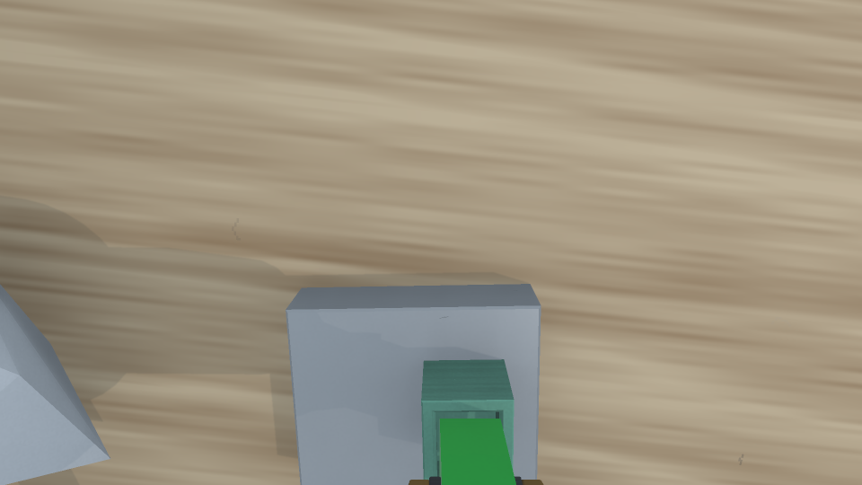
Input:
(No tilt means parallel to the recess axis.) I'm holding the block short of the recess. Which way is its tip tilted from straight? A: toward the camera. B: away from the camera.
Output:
B
